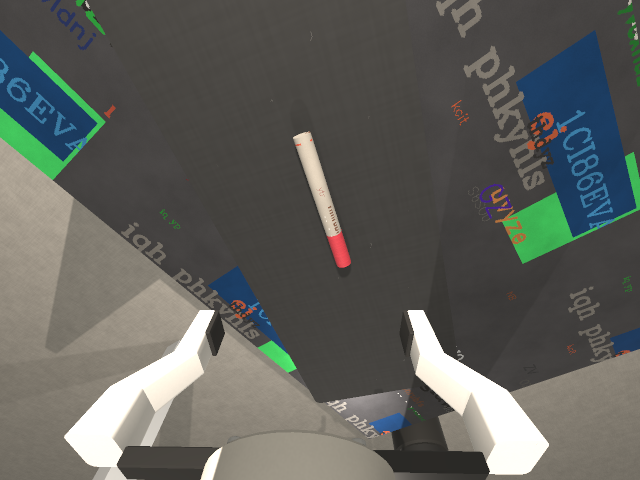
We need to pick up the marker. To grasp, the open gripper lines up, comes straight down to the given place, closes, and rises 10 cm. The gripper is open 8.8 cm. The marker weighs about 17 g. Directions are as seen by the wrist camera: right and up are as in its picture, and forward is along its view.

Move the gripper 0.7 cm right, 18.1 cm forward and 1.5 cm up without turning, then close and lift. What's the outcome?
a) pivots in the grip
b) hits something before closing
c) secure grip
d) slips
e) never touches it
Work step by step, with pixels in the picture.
Open fingertips: (282, 263) and (362, 263)
Their height above the table: 0.7 cm
Way in: clear.
The fingers overlap it by 0.9 cm from their tips.
Width at the pads: 1.6 cm
Once gripped, the pads press on it head-on.
Weight: about 17 g
Center of mass: (325, 206), 6.7 cm horizontally from the middle of where it's gripped
The pads can hold that.
Answer: c
